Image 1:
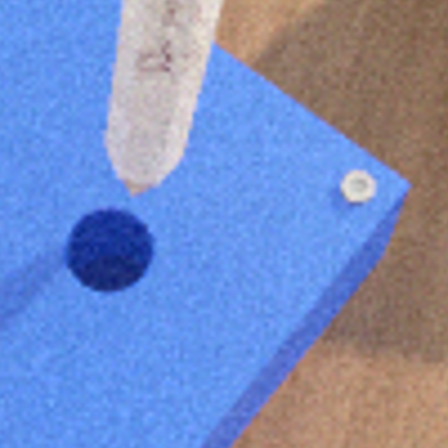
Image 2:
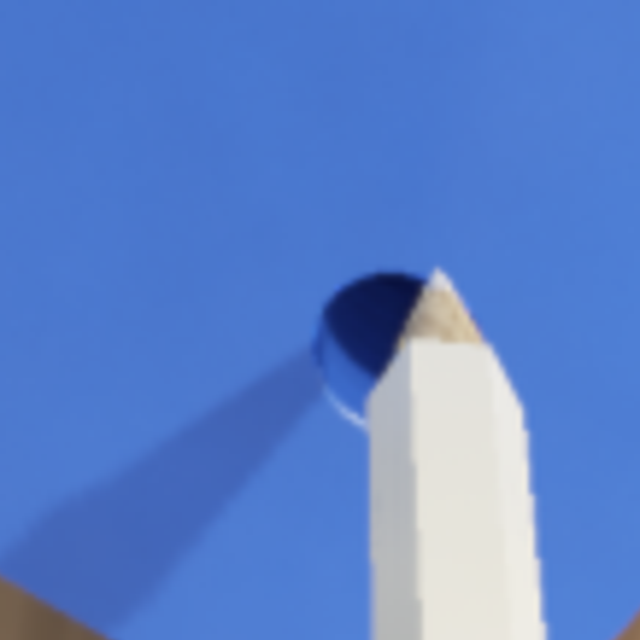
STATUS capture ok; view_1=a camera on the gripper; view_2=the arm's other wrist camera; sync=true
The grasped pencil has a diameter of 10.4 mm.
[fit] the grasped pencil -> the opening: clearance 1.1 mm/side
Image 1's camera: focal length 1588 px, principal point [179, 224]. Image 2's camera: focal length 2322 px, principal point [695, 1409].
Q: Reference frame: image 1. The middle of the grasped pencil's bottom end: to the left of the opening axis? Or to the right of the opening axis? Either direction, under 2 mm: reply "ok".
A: Right

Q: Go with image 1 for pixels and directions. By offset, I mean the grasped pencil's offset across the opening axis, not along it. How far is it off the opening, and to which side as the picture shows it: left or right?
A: 4.5 mm to the right

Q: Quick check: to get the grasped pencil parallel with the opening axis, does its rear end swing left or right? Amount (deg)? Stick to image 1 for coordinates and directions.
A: 5° left

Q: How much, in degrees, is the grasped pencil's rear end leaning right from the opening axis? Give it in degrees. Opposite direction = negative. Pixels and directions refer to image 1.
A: +5

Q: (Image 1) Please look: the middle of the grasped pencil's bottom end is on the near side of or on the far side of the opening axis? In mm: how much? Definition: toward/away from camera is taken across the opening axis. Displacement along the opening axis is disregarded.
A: 7.0 mm to the far side

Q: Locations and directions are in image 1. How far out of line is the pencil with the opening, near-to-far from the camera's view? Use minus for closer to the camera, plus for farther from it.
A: +7.0 mm
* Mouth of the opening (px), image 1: [108, 249]
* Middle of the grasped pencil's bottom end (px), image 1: [135, 194]
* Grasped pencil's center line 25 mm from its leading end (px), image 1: [148, 125]
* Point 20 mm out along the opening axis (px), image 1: [102, 200]
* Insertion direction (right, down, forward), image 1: [0.00, 0.34, 0.94]
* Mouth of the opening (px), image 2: [398, 356]
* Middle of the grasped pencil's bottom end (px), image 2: [438, 278]
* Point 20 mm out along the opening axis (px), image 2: [377, 512]
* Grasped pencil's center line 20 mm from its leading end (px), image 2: [447, 435]
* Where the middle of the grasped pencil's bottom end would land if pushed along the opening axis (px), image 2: [440, 259]
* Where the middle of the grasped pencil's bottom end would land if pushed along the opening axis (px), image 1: [135, 200]
